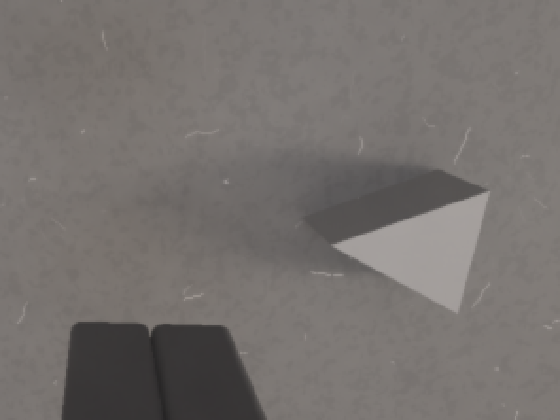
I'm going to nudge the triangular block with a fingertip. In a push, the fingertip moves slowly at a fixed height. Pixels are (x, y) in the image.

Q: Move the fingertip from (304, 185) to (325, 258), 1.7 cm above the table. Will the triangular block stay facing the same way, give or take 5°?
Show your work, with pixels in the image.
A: In the image, it goes mostly down.
The center of mass is at (403, 235).
The push's line passes left of the center of mass.
Pushing down, left of the center of mass, turns it counterclockwise.
Answer: No.
